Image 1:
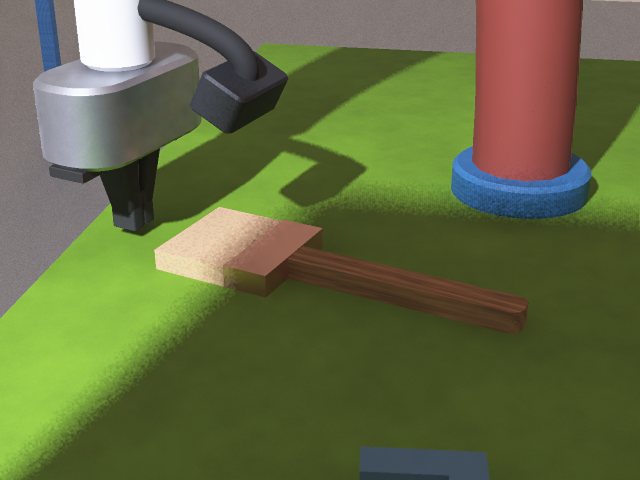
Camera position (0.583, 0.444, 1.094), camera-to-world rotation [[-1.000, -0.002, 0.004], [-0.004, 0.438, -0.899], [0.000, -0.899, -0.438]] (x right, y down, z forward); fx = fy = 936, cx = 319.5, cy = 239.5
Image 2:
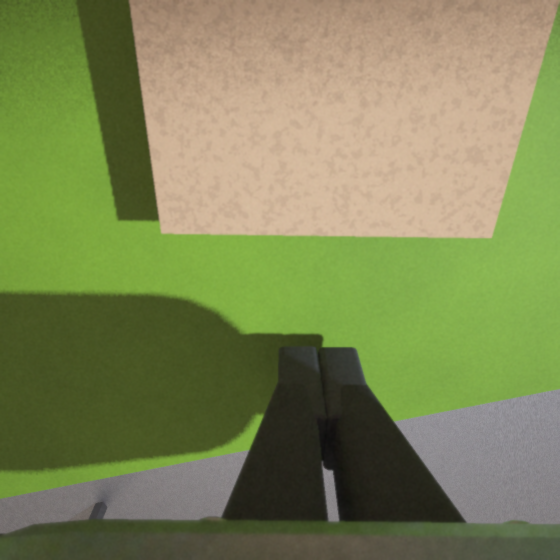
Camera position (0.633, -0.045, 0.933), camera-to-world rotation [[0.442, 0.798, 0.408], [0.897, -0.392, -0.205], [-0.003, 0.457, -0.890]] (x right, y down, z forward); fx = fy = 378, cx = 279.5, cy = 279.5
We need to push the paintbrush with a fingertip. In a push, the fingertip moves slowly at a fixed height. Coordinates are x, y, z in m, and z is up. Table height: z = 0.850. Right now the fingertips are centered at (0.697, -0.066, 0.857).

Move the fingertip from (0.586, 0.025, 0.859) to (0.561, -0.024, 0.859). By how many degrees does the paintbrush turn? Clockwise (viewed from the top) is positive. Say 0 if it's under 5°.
-28
